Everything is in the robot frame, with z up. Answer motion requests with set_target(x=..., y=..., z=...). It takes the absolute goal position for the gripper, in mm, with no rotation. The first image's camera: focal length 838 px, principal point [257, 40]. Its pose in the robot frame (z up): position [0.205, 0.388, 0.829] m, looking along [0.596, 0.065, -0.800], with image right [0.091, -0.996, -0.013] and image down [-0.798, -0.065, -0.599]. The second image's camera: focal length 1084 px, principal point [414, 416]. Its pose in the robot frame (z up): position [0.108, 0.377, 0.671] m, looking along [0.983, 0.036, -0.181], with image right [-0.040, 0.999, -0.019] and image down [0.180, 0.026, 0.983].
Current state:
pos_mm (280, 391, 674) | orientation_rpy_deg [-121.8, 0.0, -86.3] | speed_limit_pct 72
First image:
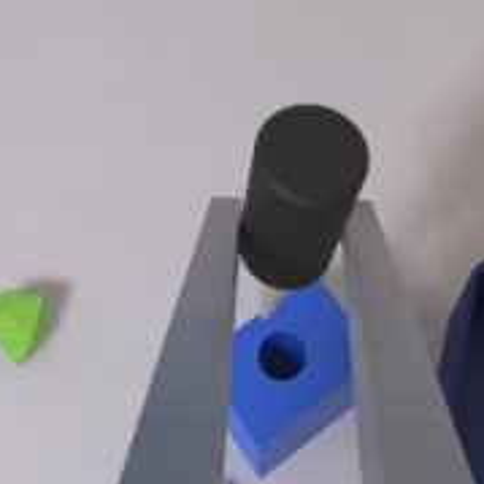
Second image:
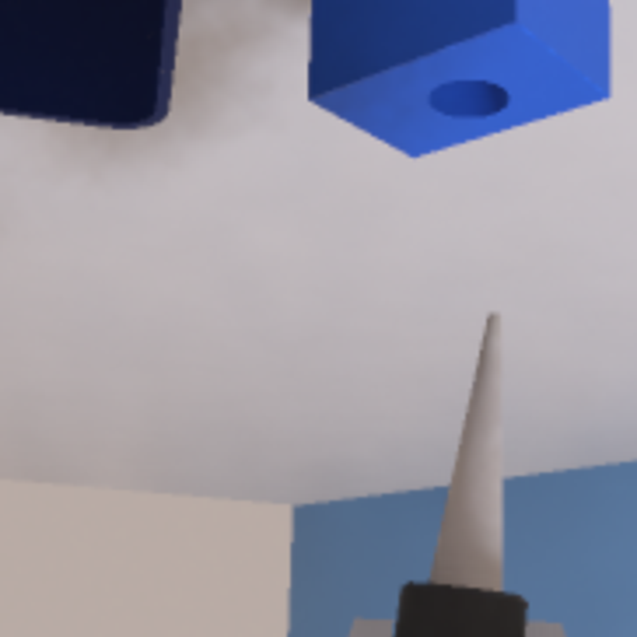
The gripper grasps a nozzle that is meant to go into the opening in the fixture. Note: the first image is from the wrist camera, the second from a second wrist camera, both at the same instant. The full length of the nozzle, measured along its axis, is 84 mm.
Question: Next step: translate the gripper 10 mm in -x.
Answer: set_target(x=270, y=391, z=674)
